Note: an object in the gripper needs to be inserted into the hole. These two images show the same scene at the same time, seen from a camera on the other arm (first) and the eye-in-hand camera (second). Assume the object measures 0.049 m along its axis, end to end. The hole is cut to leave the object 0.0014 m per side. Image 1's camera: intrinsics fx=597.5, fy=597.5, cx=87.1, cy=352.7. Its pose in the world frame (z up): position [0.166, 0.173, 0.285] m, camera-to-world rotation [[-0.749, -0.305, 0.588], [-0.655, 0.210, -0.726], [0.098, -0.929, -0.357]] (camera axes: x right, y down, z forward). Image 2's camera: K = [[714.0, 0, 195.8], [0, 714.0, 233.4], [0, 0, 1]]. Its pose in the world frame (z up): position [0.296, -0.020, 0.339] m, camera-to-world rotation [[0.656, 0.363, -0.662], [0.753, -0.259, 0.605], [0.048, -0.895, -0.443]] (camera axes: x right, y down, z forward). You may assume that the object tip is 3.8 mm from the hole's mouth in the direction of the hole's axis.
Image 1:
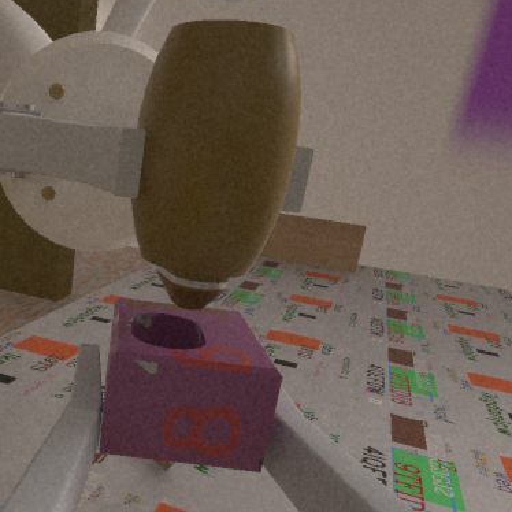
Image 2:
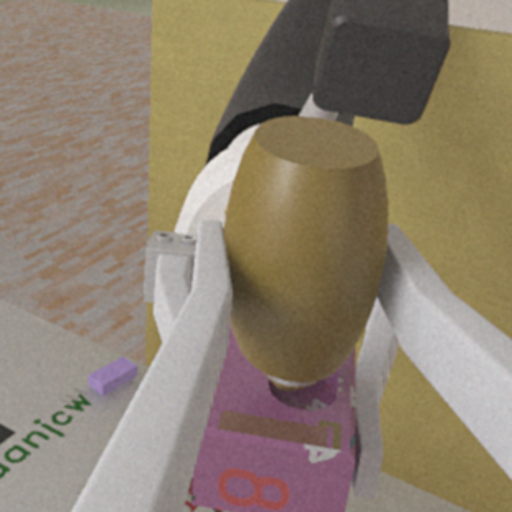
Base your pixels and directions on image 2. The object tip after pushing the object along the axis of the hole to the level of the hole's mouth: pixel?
[283, 391]
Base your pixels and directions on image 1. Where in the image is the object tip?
[186, 303]
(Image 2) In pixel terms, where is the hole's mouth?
[304, 373]
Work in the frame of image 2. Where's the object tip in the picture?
[285, 376]
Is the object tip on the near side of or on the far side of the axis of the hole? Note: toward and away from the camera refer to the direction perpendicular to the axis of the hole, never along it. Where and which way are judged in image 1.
far side
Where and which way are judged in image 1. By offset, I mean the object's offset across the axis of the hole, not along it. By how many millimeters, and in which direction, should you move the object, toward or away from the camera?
7 mm toward the camera
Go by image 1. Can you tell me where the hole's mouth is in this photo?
[167, 329]
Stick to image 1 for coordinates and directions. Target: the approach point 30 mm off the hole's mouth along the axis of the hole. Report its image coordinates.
[192, 168]
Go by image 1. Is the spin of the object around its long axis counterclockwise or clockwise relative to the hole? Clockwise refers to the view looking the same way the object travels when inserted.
counterclockwise
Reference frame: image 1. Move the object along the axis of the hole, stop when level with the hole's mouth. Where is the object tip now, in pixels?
[183, 321]
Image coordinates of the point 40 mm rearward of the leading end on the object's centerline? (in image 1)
[221, 88]
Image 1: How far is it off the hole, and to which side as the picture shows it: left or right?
3 mm to the right
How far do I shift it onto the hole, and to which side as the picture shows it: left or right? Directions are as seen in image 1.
3 mm to the left
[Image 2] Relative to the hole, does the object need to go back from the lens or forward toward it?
Back from the lens, 7 mm.
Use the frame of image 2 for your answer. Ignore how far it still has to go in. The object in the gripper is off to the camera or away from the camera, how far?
To the camera, 7 mm.
